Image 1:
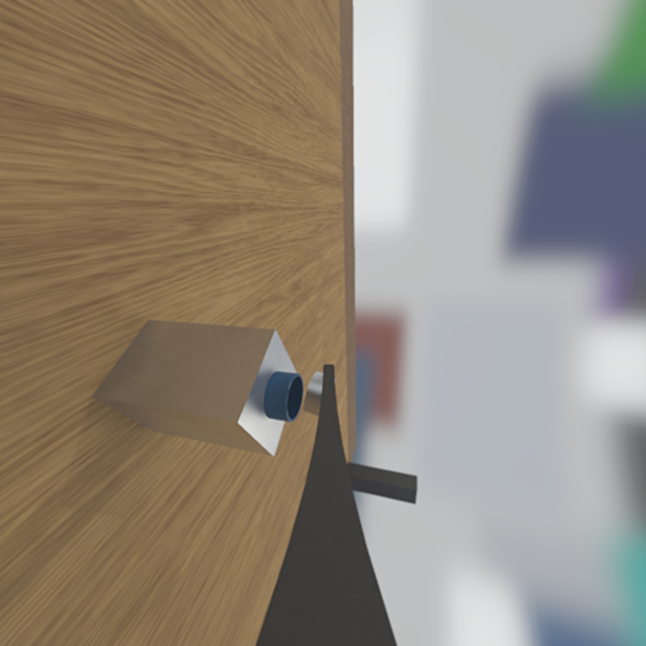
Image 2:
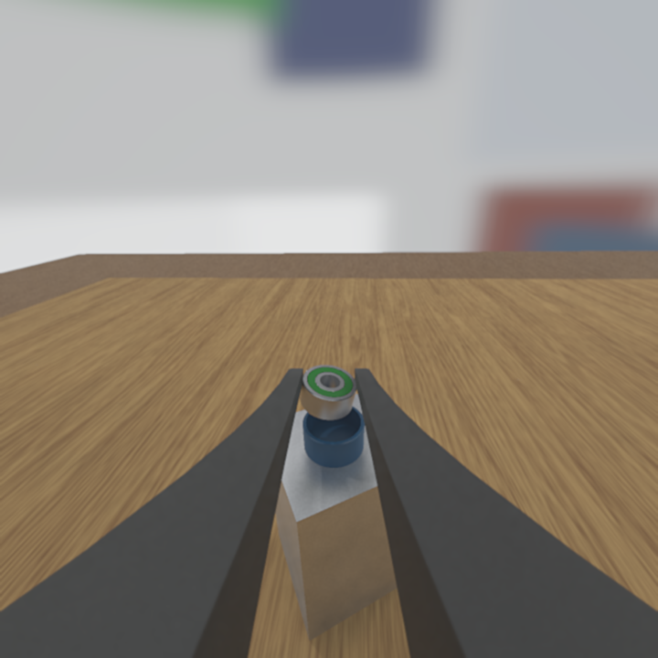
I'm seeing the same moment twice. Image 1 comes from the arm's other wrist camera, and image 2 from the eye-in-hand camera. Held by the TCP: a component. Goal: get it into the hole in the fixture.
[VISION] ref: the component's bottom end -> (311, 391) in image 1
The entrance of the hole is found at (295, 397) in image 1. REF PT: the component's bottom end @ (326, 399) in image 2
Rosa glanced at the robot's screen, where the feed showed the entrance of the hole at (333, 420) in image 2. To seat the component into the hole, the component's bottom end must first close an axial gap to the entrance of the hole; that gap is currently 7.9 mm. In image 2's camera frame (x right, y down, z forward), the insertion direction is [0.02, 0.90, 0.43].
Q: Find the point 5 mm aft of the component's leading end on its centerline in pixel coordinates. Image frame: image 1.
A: (320, 394)
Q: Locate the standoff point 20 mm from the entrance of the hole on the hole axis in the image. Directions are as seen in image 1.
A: (333, 402)
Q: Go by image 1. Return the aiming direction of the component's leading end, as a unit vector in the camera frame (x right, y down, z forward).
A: [-0.94, -0.25, 0.24]
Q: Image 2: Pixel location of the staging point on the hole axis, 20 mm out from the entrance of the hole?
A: (332, 378)
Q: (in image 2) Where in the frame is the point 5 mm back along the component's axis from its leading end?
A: (328, 390)
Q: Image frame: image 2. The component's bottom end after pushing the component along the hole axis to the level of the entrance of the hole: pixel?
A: (326, 415)
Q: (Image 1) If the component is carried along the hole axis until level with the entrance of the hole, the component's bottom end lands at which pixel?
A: (297, 389)
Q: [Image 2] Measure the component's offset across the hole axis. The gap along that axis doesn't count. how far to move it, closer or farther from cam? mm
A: closer, 3.3 mm
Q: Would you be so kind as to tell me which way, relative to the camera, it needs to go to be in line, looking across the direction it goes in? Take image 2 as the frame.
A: Toward the camera
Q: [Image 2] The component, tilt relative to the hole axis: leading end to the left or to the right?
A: Left
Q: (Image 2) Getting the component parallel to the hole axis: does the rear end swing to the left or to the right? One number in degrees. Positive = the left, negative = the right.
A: +10
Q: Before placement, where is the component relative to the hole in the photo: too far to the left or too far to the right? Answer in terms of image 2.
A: It's too far to the left.
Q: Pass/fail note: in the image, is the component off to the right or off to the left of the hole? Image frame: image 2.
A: Off to the left
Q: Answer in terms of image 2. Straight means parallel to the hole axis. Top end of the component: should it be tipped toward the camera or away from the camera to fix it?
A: away
